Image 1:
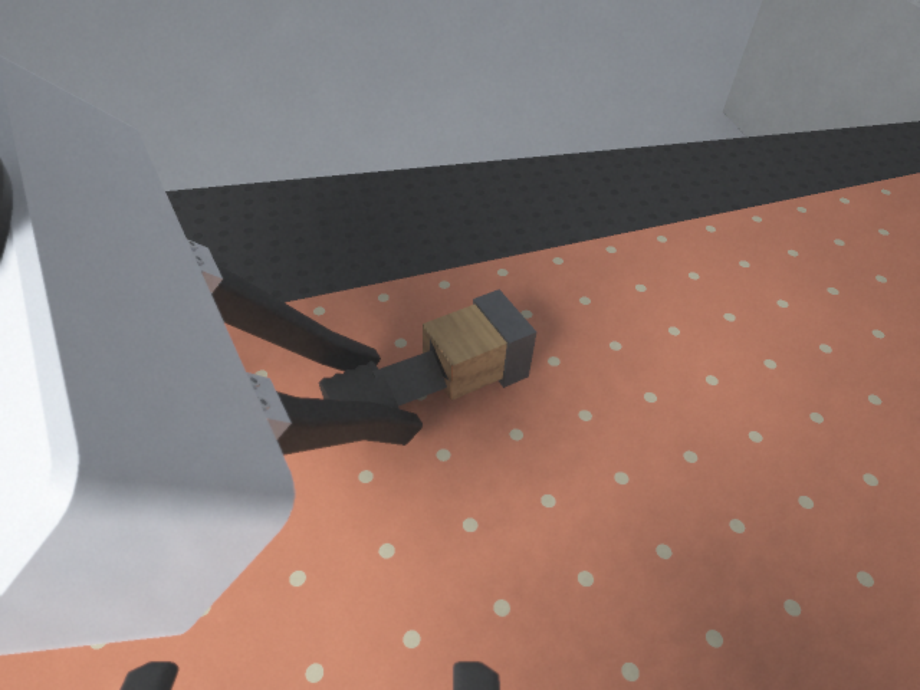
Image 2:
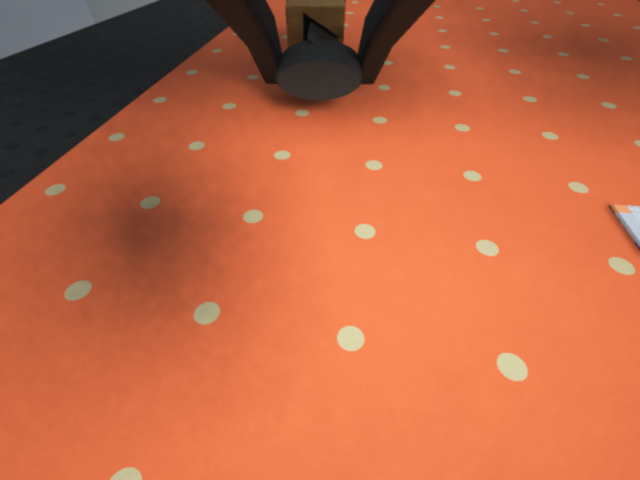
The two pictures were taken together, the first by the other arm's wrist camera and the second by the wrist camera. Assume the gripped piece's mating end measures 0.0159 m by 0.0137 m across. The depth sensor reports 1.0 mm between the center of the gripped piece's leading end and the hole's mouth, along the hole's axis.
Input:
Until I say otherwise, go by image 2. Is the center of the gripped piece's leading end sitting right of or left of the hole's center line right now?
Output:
right

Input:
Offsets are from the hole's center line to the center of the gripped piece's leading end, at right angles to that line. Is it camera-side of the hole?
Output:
No.
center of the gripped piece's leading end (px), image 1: x=437, y=371
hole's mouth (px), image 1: x=436, y=362
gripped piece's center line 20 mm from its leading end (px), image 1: x=390, y=388
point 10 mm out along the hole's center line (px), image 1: x=413, y=371
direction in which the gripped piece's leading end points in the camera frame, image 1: [0.88, -0.32, 0.36]
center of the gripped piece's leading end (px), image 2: x=321, y=42
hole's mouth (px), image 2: x=315, y=37
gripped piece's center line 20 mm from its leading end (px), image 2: x=320, y=58
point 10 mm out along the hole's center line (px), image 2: x=315, y=44
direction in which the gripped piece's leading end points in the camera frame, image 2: [0.03, -0.73, 0.68]
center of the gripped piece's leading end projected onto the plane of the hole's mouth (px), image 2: x=321, y=42
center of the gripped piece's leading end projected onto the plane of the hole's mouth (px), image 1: x=439, y=370

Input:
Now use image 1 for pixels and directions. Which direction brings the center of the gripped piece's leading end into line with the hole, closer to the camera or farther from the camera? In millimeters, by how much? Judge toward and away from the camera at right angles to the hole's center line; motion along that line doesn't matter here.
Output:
0.0 mm
